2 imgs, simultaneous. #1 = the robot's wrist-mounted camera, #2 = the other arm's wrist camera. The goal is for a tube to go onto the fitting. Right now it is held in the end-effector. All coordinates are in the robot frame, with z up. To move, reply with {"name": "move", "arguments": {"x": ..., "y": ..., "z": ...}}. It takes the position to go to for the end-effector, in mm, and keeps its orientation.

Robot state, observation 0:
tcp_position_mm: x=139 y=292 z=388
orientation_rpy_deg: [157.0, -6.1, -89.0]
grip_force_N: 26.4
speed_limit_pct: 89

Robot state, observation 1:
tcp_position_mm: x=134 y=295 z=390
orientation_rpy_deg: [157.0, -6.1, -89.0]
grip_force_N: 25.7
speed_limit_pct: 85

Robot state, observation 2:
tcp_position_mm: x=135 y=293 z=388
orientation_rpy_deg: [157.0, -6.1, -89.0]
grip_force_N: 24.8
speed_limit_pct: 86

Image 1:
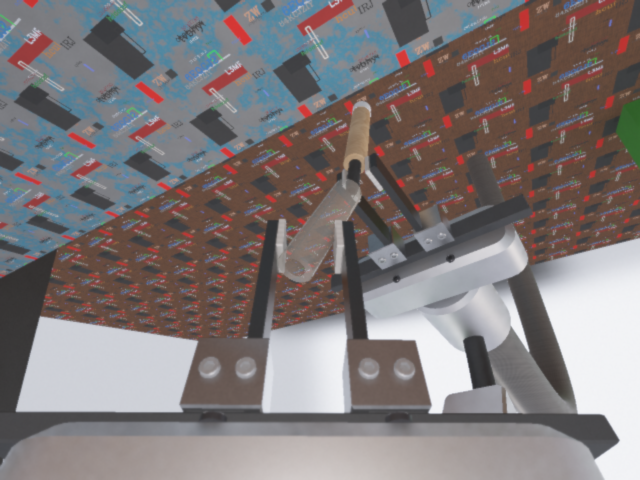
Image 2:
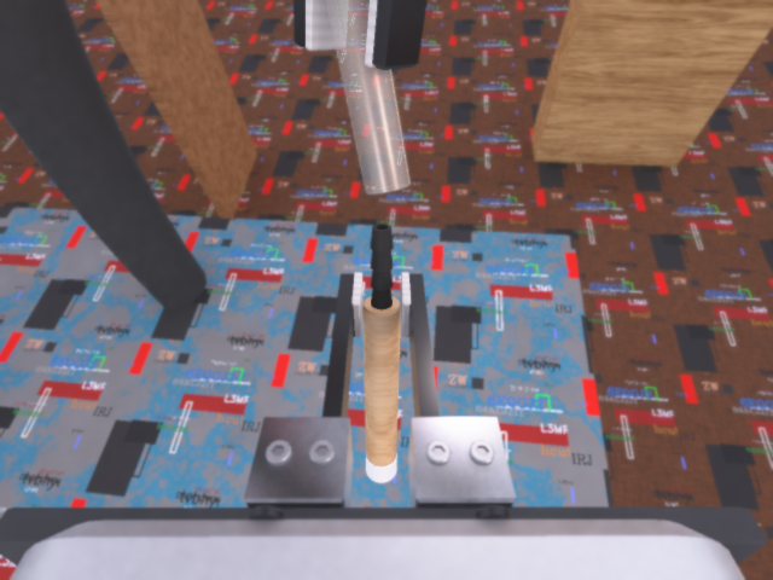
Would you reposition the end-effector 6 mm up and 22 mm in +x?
{"name": "move", "arguments": {"x": 157, "y": 293, "z": 394}}
